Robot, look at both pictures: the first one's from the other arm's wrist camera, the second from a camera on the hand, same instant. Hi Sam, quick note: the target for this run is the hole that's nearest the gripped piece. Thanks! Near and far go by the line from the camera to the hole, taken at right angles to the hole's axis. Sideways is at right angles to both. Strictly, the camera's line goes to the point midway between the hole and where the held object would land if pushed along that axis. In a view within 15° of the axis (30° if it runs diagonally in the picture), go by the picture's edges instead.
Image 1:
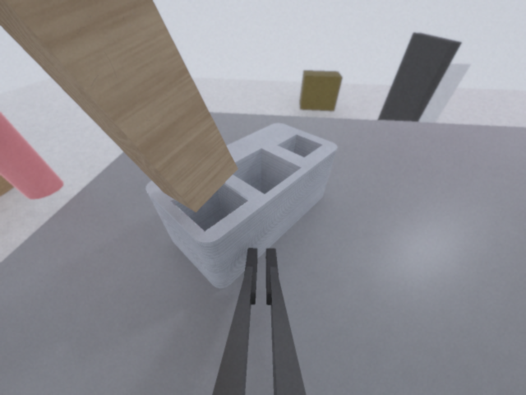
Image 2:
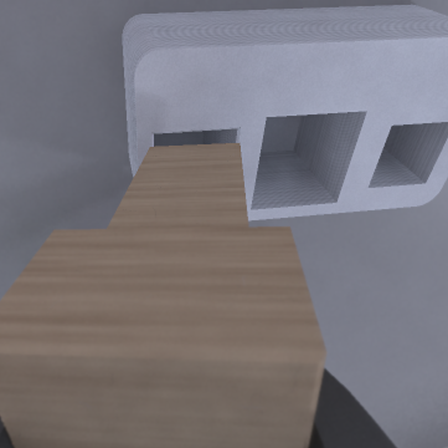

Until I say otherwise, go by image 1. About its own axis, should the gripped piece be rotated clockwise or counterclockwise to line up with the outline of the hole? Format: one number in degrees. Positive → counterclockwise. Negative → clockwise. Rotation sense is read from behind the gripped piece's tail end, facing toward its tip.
-4.1

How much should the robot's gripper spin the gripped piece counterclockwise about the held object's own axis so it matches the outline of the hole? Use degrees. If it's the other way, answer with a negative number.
-4.1

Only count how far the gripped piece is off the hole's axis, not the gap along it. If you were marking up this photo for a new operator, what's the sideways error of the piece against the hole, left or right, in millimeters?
Left, 3.5 mm

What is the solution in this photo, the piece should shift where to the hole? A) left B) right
B

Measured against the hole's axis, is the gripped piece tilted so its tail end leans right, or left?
left

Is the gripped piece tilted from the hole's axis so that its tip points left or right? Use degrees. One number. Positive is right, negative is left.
18.0
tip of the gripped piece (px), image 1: (200, 181)
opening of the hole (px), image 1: (210, 200)
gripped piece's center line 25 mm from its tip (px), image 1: (175, 147)
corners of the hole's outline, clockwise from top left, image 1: (172, 201), (215, 177), (248, 199), (204, 230)
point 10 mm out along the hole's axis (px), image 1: (207, 189)
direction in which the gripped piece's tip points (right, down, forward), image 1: [0.29, 0.62, 0.73]
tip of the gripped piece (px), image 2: (195, 188)
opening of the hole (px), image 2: (194, 172)
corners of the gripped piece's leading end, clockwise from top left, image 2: (150, 146), (240, 142), (237, 226), (157, 228)
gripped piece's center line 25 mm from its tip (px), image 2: (191, 212)
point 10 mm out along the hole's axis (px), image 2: (198, 183)
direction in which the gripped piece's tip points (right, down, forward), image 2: [0.13, -0.57, 0.81]
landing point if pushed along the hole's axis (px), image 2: (187, 168)
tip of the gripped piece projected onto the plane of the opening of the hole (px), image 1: (205, 201)
